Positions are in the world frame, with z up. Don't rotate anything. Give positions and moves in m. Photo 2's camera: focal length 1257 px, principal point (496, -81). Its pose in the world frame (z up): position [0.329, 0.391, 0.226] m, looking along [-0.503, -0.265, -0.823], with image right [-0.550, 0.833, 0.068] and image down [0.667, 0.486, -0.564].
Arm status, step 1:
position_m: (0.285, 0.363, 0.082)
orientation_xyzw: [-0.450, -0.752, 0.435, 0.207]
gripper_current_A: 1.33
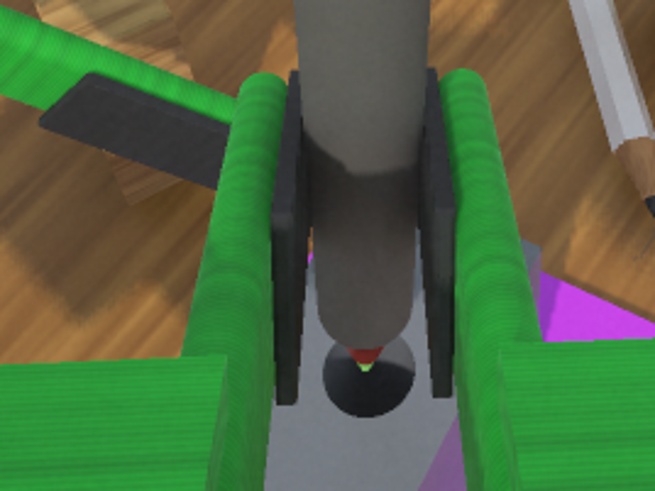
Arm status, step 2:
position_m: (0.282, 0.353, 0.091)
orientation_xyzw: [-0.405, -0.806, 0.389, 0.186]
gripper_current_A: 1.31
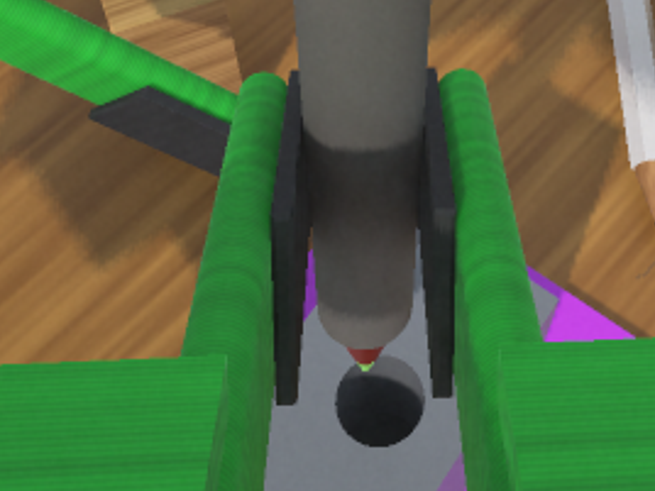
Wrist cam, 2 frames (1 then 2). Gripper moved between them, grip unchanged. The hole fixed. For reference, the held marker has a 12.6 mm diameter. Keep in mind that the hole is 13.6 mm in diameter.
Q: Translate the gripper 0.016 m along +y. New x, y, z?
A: (0.282, 0.369, 0.091)
